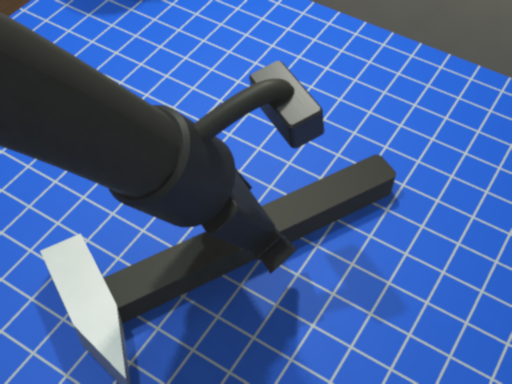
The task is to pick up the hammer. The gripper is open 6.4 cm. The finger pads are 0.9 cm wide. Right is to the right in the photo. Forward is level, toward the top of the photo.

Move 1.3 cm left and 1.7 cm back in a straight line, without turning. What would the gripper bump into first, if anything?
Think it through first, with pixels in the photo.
Path of the gripper's tip: (268, 219) to (251, 238)
Height above the table: 2.6 cm to 2.6 cm
Nothing is in the way.
Answer: Nothing
